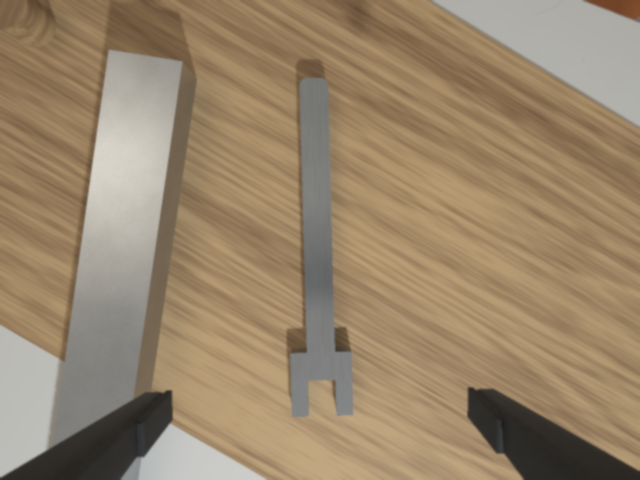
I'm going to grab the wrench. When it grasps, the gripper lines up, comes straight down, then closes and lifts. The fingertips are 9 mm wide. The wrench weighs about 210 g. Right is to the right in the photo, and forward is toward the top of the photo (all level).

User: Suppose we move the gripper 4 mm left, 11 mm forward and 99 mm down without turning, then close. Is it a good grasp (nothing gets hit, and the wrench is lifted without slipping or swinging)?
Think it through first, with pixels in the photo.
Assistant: Open fingertips: (232, 303) and (391, 302)
Their height above the table: 5 mm
Way in: clear.
The fingers overlap it by 3 mm from their tips.
Width at the pads: 14 mm
Once gripped, the pads press on it head-on.
Weight: about 210 g
Center of mass: (318, 264), 21 mm horizontally from the middle of where it's gripped
The pads can hold that.
Answer: Yes

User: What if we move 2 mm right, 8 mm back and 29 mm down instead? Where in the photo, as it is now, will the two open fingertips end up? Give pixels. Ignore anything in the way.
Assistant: (209, 390) and (443, 387)

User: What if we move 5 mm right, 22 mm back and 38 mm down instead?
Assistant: (222, 416) and (442, 414)
